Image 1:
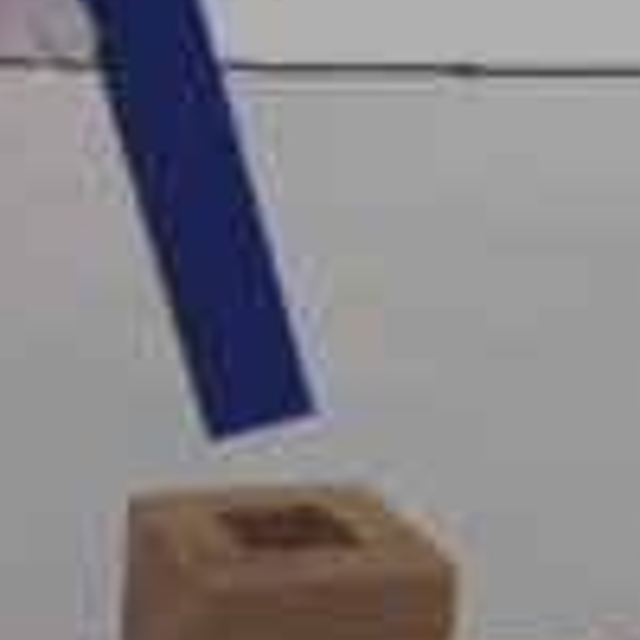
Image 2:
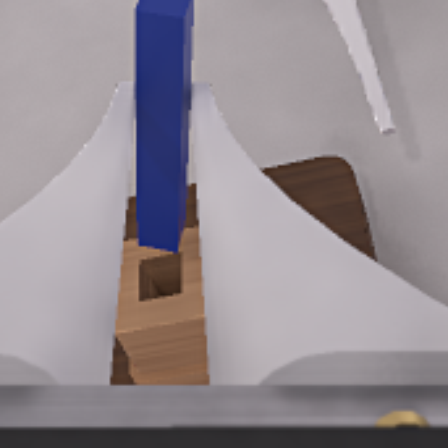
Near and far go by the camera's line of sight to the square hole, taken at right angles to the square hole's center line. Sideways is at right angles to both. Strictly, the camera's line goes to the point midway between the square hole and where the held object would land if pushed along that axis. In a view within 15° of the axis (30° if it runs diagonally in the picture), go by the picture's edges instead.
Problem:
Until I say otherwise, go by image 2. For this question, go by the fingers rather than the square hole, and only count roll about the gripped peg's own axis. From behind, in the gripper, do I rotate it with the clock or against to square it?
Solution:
against

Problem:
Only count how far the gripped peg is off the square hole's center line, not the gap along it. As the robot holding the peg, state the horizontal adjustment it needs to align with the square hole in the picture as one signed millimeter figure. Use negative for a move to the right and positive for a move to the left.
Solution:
+5.0 mm

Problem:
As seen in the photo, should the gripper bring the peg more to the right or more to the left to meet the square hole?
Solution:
It should bring it more to the left.

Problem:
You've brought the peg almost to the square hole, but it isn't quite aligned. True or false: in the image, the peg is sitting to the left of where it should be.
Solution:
False

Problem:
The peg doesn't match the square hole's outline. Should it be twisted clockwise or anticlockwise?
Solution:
anticlockwise

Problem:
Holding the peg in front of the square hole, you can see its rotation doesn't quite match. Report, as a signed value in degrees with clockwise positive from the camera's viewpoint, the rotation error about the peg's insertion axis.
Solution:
+12 degrees

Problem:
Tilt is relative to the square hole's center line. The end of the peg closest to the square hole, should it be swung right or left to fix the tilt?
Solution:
It should be swung right.

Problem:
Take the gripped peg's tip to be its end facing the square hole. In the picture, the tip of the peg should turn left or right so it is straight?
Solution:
right
